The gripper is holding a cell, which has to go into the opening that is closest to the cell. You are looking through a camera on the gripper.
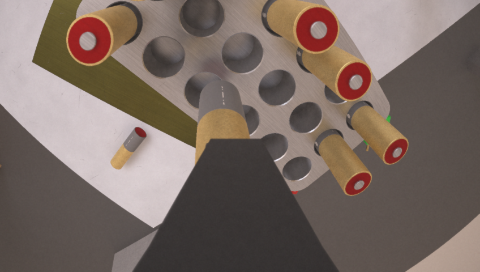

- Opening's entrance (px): (204, 91)
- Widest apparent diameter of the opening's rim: 40 px
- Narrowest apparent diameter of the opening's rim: 37 px
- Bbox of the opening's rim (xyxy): [184, 72, 224, 109]
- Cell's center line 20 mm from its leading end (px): (221, 120)
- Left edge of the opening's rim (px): (184, 94)
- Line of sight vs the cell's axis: 25.0 degrees
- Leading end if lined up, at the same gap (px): (206, 107)
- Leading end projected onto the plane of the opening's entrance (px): (216, 84)

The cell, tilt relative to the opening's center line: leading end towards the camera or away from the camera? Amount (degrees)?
0.5 degrees towards

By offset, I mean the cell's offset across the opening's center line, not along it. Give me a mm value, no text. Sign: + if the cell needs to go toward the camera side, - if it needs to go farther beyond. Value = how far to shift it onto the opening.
-3.4

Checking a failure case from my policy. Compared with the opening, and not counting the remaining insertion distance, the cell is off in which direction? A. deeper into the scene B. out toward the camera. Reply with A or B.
B

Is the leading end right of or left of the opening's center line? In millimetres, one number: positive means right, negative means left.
+6.8

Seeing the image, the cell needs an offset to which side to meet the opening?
The left

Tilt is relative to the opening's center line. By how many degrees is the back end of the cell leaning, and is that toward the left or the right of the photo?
3.1°, toward the left.

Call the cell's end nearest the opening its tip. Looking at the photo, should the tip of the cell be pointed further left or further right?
It should be pointed further left.
